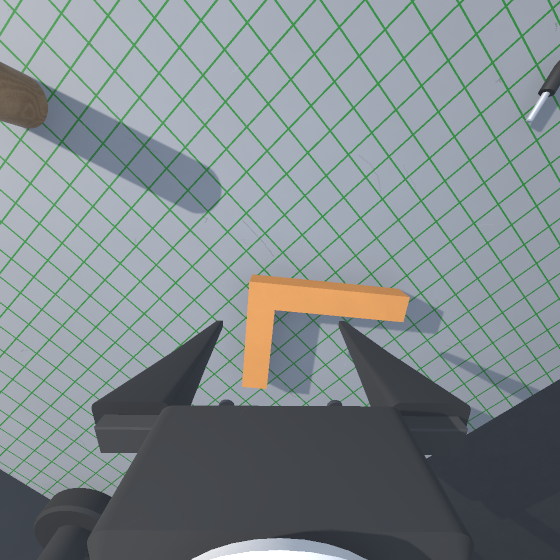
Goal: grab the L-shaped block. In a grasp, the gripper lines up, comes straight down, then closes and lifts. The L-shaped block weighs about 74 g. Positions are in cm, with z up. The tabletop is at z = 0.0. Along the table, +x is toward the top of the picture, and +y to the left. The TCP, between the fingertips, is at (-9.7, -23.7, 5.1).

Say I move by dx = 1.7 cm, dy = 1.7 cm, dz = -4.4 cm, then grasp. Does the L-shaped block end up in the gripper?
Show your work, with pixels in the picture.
Open fingertips: (212, 279) and (306, 279)
Their height above the table: 0.7 cm
Way in: a finger hits the L-shaped block at (308, 287).
Answer: No
